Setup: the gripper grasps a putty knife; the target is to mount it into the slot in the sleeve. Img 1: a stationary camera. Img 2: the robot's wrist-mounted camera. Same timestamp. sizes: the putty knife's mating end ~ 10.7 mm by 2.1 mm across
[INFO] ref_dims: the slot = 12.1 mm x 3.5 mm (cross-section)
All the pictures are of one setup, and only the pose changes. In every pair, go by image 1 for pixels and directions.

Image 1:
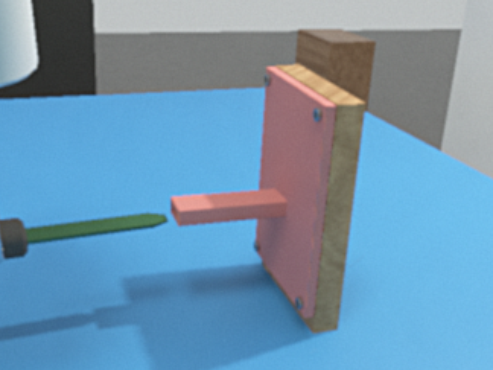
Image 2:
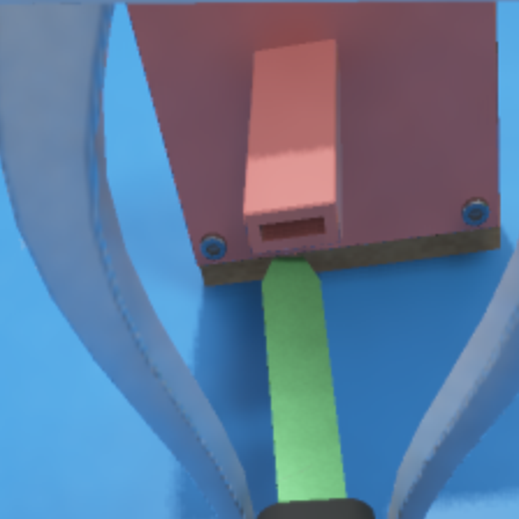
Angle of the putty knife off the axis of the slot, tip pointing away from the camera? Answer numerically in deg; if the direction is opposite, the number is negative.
4.3
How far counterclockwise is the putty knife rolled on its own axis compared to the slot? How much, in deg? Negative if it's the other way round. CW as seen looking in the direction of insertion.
-8.4
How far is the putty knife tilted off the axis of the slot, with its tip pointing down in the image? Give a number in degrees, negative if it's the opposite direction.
-2.2
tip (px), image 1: [166, 218]
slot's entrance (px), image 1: [174, 211]
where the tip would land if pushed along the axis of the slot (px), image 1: [173, 217]
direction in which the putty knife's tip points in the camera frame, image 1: [0.90, -0.12, 0.41]
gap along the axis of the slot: 3 mm

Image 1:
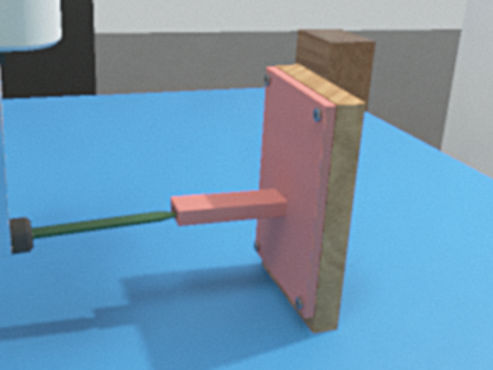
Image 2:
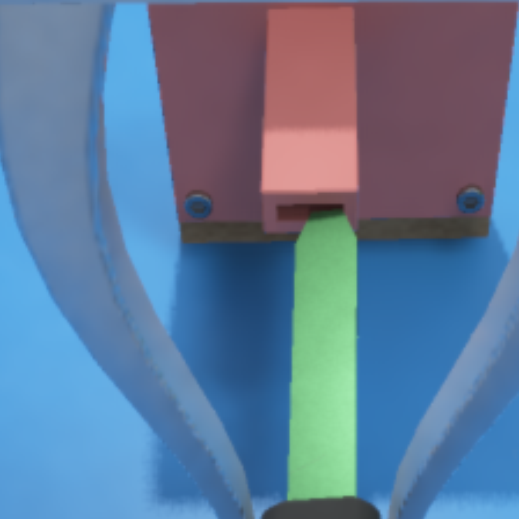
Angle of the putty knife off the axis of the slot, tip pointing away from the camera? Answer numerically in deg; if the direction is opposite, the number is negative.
-2.2
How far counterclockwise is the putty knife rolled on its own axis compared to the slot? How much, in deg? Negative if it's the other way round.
6.2
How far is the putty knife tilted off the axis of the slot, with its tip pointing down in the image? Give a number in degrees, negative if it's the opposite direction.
-2.7
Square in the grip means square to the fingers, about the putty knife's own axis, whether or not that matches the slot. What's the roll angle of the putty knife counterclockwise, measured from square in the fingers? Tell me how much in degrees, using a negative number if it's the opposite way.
7.1
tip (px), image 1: [175, 214]
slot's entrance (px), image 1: [174, 211]
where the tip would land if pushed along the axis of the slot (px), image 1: [175, 214]
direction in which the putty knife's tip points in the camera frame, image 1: [0.94, -0.13, 0.30]
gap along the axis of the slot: 0 mm

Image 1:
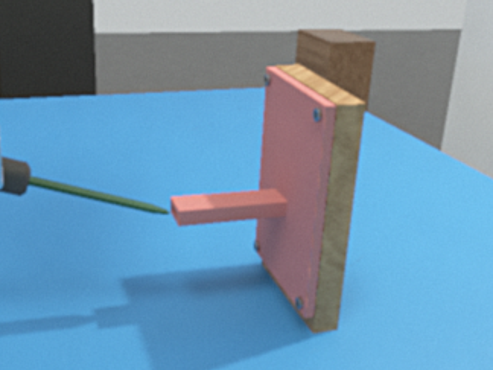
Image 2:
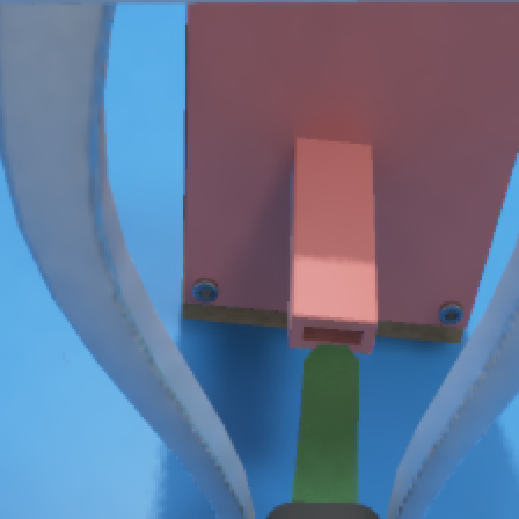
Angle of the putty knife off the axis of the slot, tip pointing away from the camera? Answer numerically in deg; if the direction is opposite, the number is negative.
4.0
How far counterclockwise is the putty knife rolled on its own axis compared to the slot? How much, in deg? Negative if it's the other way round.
6.8
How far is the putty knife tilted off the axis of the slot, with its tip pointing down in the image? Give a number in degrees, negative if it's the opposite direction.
17.3
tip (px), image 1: [167, 212]
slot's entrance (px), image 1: [174, 211]
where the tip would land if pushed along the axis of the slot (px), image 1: [174, 211]
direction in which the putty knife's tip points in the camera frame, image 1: [0.89, 0.22, 0.39]
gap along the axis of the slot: 3 mm

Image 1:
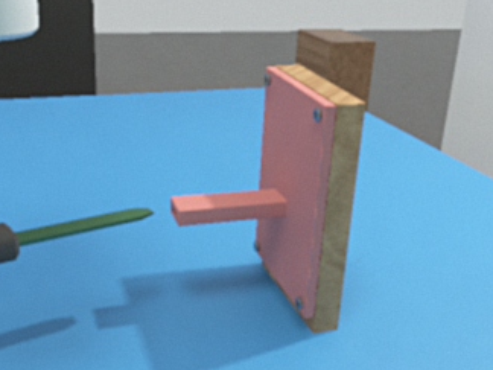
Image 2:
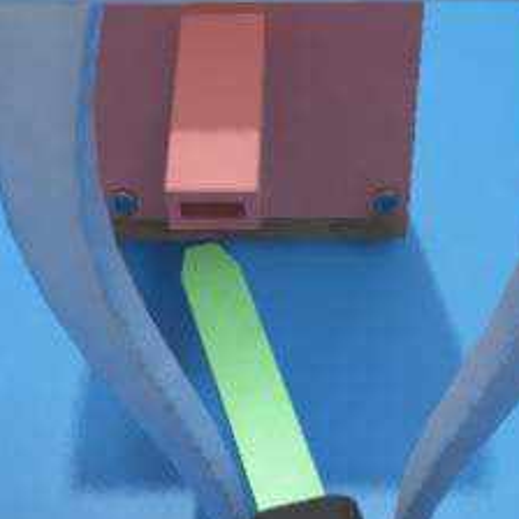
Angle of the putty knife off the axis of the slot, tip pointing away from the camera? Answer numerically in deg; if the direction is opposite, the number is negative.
14.6
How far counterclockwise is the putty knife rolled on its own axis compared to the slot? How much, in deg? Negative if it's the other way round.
0.0
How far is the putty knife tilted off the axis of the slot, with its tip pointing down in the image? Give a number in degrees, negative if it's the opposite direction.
-6.5
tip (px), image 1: [151, 211]
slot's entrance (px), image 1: [174, 211]
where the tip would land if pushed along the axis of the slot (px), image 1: [173, 209]
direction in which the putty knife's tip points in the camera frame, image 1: [0.81, -0.18, 0.56]
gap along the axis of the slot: 11 mm

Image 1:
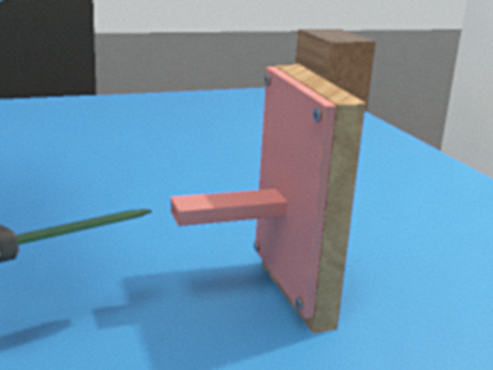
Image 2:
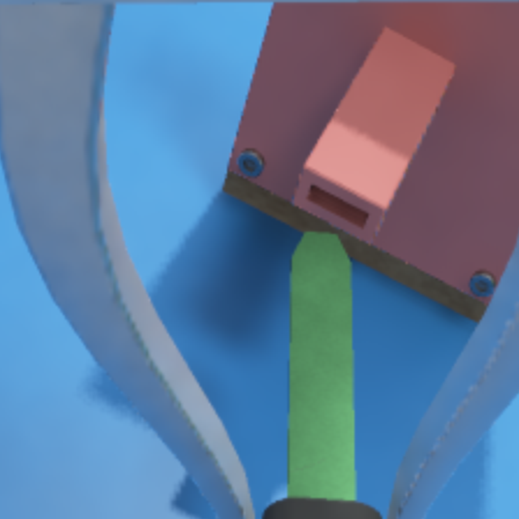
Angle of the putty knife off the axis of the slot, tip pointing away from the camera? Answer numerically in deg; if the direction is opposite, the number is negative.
17.0
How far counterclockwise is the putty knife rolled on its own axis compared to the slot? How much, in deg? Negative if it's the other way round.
12.1
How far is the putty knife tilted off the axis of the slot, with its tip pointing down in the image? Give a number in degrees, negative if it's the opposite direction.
-7.0
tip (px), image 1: [149, 210]
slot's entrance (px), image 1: [174, 211]
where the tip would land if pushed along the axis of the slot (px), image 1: [174, 208]
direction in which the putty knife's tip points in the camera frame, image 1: [0.78, -0.19, 0.60]
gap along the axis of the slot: 12 mm
